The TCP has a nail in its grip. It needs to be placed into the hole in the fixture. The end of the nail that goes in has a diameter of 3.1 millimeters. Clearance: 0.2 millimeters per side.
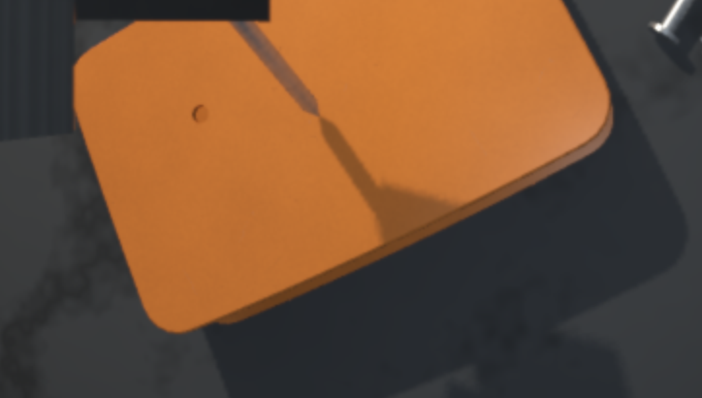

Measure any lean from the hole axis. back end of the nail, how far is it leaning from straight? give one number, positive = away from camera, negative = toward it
+8.2°
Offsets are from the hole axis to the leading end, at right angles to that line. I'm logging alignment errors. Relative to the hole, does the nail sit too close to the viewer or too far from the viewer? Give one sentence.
It sits too close to the viewer.
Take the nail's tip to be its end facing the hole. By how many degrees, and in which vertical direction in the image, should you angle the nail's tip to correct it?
18.6° up
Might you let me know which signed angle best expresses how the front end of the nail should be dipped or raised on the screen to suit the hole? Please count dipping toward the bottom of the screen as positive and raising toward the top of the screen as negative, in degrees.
-18.6°
